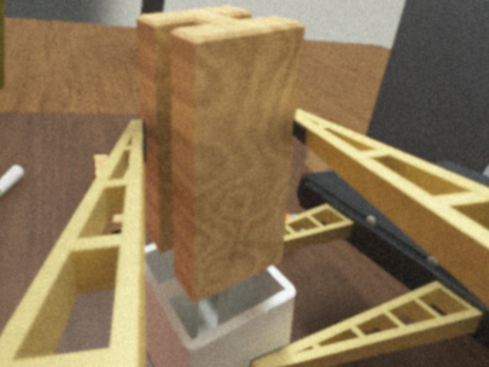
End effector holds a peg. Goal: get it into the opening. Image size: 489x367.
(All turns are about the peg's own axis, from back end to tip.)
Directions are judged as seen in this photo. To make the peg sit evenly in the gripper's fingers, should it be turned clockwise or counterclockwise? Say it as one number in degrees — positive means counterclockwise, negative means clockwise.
-23
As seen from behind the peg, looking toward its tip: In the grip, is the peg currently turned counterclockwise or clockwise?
Counterclockwise
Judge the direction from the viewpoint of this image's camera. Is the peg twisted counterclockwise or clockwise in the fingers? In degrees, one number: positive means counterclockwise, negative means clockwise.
23
